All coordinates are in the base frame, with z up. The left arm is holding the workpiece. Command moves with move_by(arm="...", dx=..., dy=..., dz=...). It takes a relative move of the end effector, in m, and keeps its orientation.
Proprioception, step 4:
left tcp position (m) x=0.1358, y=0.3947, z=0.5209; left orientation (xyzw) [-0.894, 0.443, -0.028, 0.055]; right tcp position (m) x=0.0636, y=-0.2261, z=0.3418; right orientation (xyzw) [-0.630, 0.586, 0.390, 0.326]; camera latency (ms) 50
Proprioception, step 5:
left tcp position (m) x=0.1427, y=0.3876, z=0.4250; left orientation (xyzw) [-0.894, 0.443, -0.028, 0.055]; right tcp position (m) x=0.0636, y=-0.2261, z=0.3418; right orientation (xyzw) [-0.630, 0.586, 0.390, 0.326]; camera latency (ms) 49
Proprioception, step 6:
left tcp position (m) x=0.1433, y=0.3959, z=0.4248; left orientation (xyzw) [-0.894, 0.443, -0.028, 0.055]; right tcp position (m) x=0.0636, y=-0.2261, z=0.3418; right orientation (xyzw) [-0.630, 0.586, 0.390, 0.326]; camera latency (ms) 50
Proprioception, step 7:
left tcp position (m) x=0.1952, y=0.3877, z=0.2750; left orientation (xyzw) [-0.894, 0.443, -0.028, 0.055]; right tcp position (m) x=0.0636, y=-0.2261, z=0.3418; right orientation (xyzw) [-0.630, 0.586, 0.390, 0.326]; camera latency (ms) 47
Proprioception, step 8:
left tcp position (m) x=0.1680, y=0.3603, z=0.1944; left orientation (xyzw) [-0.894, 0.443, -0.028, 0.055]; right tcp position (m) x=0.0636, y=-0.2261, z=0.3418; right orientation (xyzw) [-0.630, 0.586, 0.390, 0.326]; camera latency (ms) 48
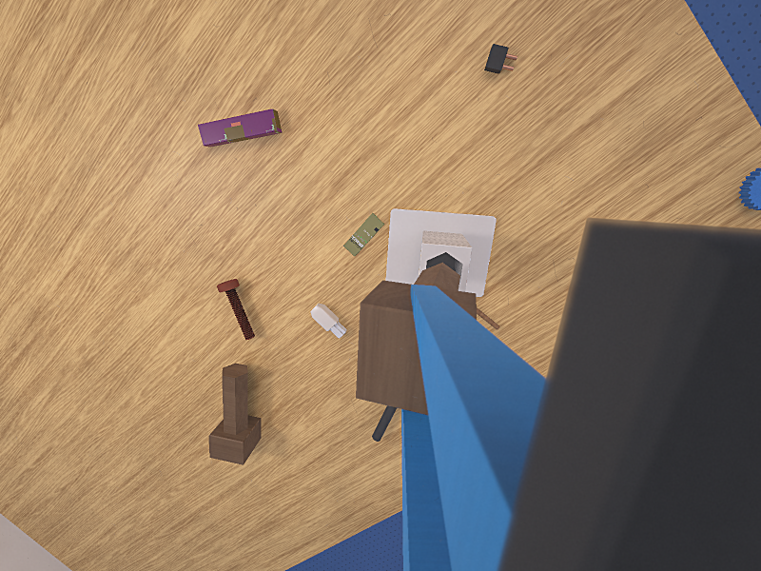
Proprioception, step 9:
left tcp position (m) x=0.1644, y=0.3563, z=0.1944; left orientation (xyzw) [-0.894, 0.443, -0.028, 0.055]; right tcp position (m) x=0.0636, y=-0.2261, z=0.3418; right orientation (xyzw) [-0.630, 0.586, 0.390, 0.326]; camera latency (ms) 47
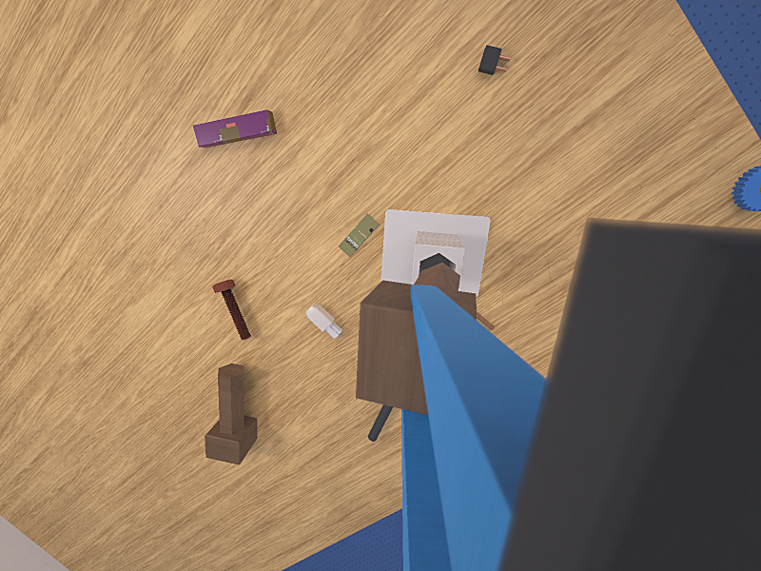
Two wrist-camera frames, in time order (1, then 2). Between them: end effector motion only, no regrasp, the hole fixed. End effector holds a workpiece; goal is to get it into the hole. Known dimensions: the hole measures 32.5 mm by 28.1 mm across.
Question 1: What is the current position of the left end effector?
x=0.1644, y=0.3563, z=0.1944
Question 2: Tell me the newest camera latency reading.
47 ms
